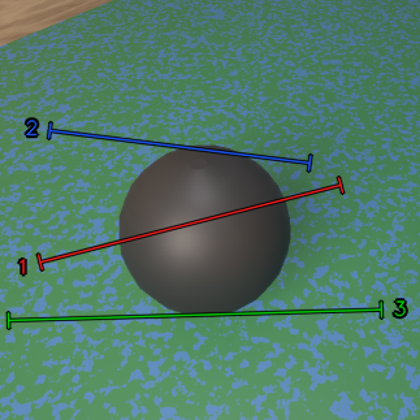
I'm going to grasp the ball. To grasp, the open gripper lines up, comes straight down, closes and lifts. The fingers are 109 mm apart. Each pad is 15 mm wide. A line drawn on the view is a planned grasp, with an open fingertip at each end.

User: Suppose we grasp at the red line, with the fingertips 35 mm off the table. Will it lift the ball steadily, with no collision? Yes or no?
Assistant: Yes
